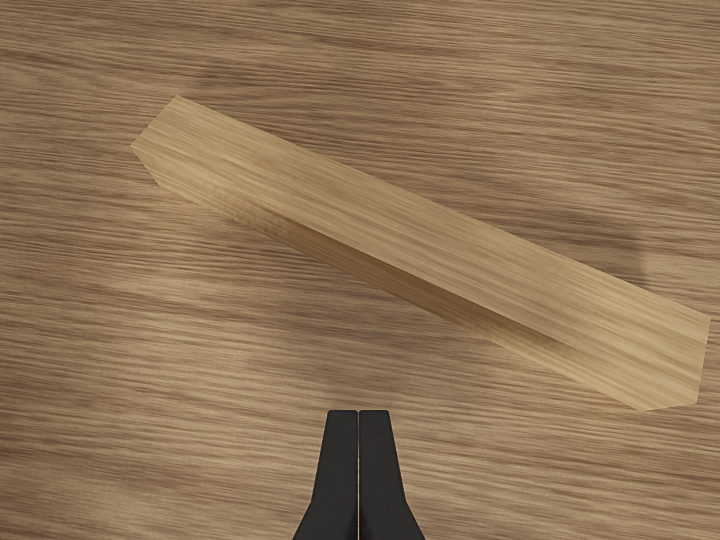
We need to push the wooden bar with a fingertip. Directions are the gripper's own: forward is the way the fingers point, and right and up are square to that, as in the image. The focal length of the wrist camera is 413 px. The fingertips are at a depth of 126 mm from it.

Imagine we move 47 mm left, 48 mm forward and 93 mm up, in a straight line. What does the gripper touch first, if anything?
Nothing

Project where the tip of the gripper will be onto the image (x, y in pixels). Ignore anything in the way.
[211, 101]

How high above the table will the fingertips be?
44 mm

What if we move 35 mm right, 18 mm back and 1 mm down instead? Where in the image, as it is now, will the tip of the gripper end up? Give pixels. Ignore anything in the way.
[491, 490]

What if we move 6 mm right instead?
[378, 434]

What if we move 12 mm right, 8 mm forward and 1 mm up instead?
[394, 414]

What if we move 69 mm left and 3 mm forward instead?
[136, 429]
